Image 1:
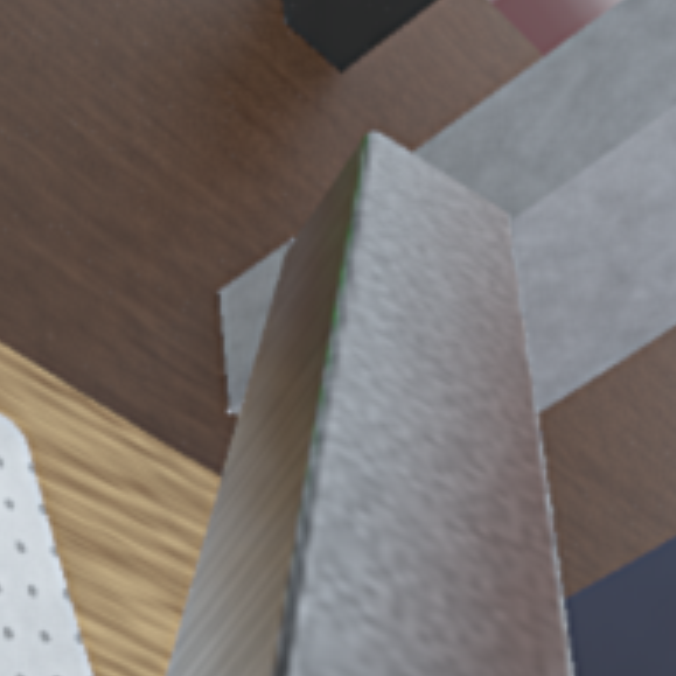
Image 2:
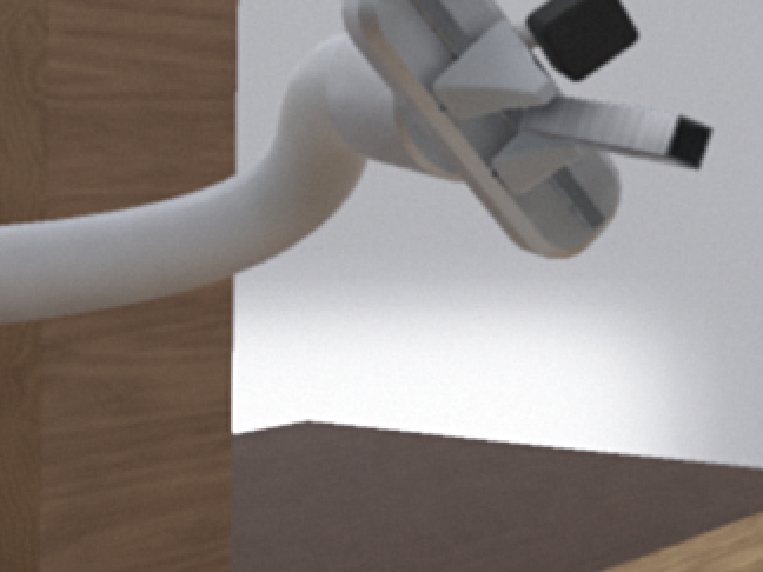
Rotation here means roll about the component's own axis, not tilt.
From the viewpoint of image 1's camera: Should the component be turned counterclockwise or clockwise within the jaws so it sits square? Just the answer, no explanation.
counterclockwise
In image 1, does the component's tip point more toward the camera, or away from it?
away
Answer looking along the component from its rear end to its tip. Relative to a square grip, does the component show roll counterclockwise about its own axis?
no
